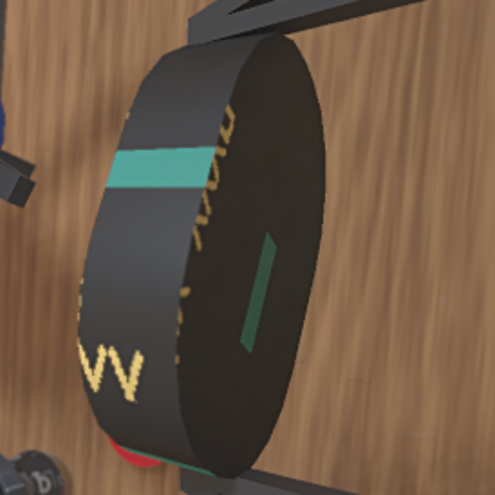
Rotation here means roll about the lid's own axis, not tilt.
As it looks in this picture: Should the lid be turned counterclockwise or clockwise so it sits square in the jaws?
counterclockwise
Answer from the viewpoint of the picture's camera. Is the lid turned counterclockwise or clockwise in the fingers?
clockwise
